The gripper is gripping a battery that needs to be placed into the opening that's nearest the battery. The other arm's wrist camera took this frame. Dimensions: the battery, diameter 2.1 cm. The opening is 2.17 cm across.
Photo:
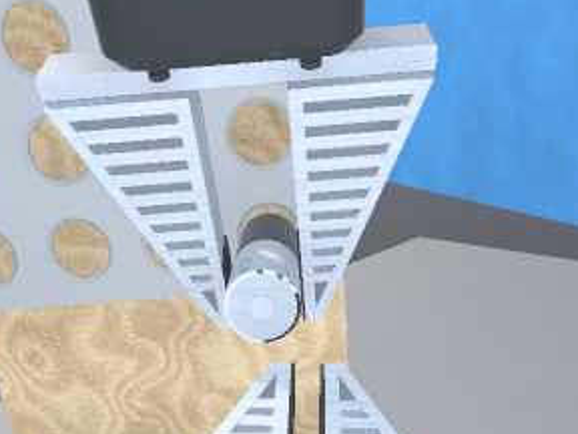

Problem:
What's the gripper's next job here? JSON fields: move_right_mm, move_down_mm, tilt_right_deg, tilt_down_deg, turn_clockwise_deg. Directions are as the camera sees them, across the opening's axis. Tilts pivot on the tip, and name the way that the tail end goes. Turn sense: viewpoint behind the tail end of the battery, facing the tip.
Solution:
{"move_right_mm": 0.0, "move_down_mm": -0.1, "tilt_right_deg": 0, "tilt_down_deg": 0, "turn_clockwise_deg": 0}
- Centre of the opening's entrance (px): (270, 235)
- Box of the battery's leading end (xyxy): [240, 213, 298, 269]
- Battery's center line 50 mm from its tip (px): (264, 284)
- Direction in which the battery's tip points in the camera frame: [-0.01, -0.42, 0.91]
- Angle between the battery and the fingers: 69°
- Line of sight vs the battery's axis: 15°
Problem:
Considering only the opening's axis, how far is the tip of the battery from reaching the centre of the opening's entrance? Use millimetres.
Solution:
Hard to tell from nearly end-on: roughly 0 to 20 mm. A look from the side would settle it.
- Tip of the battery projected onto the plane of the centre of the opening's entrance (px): (270, 236)
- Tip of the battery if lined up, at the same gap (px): (269, 241)
